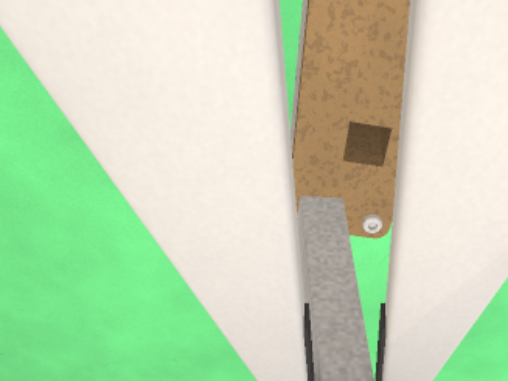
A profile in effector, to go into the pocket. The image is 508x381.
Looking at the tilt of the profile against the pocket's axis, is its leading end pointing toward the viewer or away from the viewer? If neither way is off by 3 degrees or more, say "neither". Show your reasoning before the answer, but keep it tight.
Leading end at (319, 215)
30 mm back along its center line: (332, 310)
If it were straight, that would be at (316, 308)
The difference has a component of 2.8 px away from the viewer
At about 3.46 px/mm, that's 2.8 / 3.46 = 0.8 mm
Its rear end leans asin(0.8 / 30) = 2° that way, so its leading end points toward the viewer
Answer: neither
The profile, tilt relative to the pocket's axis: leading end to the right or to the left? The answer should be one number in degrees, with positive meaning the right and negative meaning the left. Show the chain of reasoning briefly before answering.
Leading end at (319, 215)
30 mm back along its center line: (332, 310)
If it were straight, that would be at (316, 308)
The difference has a component of 15.7 px to the right
At about 4.86 px/mm, that's 15.7 / 4.86 = 3.2 mm
Its rear end leans asin(3.2 / 30) = 6° that way, so its leading end points to the left
Answer: -6
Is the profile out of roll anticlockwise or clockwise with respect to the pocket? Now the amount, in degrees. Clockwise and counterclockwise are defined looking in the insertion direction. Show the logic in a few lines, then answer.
Across its leading end, its midline runs from (298, 214) to (340, 216)
Matched to the pocket, that would run from (298, 213) to (340, 216)
So it's rolled about 1° anticlockwise
Answer: anticlockwise, 1 degree
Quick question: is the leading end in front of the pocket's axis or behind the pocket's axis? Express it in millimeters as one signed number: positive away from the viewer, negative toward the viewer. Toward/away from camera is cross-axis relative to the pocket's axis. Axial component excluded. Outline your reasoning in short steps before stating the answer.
Leading end at (319, 215), pocket at (366, 145)
Gap along the axis ≈ 24.9 mm
Pushed straight in, it lands at (321, 154)
Its miss has a component of 8.9 px away from the viewer
Scale that way ≈ 3.66 px/mm
Offset = 8.9 / 3.66 = 2.4 mm
Answer: 2.4
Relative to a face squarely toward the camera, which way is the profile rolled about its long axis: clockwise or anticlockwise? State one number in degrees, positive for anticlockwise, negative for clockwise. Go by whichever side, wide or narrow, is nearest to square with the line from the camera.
-13
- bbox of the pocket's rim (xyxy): [342, 121, 392, 167]
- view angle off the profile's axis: 39 degrees
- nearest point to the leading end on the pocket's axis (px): (369, 206)
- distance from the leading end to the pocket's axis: 11.9 mm
